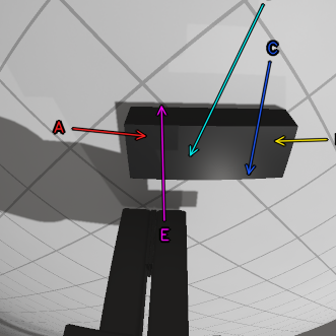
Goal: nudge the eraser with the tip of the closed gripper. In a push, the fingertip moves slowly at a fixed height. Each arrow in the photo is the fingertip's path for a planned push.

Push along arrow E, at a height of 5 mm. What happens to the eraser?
It slides, and turns clockwise by about 50° (seen from above).
